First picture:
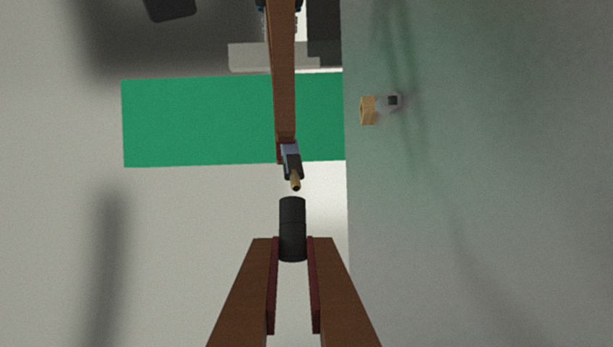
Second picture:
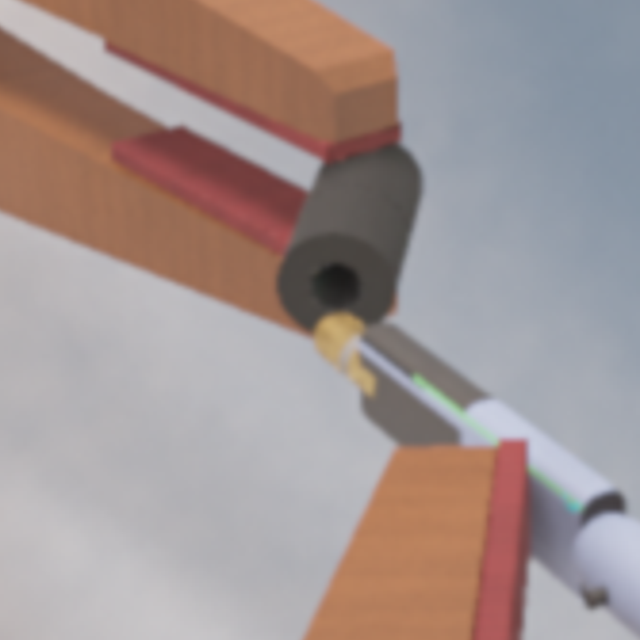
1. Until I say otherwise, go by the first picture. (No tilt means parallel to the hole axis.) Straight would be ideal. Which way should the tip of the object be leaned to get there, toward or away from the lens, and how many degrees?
Away from the lens, 34°

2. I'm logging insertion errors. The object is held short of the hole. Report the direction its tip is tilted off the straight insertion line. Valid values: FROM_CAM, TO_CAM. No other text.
TO_CAM

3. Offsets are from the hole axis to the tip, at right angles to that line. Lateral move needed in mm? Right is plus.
-1.7 mm

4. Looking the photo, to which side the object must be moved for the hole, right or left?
Left

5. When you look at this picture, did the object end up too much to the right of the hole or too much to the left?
right

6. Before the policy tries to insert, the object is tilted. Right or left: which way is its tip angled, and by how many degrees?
Right, 4 degrees

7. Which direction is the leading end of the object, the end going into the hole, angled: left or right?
right
